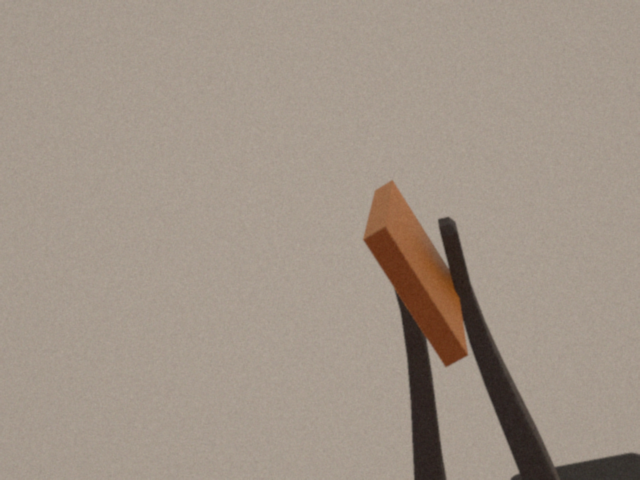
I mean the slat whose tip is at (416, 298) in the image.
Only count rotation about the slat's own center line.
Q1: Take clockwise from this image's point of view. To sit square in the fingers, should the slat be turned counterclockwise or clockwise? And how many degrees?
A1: 17.4 degrees clockwise
